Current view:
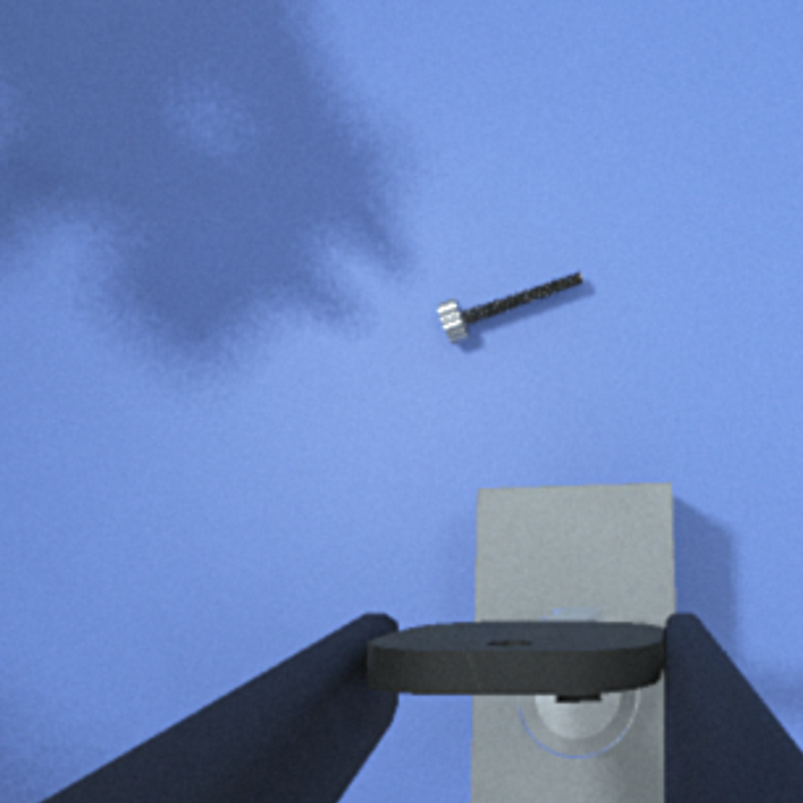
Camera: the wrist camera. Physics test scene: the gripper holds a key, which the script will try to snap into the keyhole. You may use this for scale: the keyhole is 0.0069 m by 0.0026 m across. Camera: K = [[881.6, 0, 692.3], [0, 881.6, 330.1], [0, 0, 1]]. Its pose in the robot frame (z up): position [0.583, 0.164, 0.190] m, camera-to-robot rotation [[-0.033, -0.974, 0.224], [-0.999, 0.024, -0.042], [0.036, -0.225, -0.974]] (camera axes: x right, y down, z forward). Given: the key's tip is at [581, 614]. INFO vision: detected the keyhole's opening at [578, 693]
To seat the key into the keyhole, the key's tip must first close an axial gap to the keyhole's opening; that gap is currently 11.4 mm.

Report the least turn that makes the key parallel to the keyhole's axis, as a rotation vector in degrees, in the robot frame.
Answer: [2, 0, 0]
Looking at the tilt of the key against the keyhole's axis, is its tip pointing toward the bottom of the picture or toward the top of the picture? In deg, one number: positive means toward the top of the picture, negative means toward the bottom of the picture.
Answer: 0
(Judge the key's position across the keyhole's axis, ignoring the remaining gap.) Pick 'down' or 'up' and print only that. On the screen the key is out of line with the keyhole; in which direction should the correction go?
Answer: down
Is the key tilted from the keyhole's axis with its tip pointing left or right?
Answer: Right
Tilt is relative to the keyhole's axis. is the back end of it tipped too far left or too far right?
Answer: left
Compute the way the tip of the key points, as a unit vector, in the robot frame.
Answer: [0.00, -0.04, -1.00]
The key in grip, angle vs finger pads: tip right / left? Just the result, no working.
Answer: Right
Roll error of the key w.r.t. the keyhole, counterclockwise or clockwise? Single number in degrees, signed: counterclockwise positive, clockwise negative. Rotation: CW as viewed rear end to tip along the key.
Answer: -2
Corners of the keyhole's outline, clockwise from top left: [554, 684], [601, 682], [601, 701], [554, 703]
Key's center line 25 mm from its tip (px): [553, 634]
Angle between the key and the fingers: 14°
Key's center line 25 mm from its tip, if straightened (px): [561, 634]
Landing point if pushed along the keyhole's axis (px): [588, 607]
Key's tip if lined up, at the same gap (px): [570, 707]
